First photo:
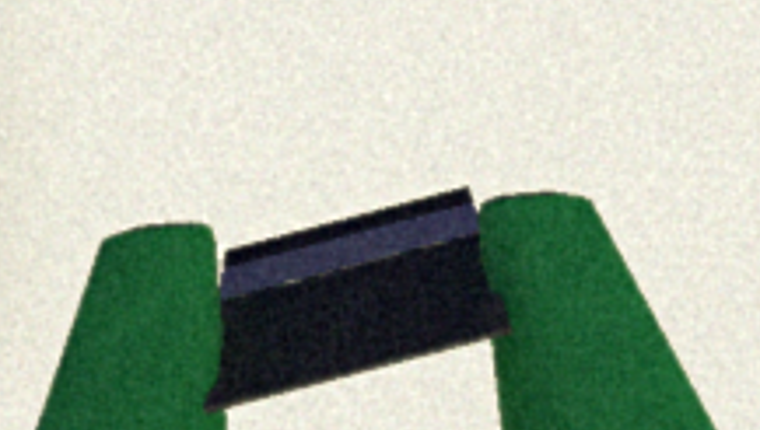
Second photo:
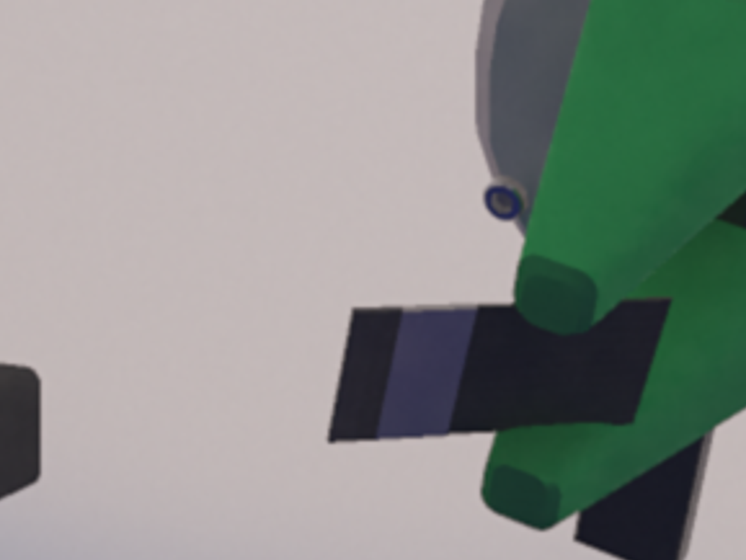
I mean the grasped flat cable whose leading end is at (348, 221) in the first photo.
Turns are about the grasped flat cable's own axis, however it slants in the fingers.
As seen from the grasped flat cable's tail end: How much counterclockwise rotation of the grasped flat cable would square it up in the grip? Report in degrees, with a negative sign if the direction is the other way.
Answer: -10
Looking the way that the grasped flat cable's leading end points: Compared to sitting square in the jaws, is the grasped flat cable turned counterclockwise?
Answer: yes
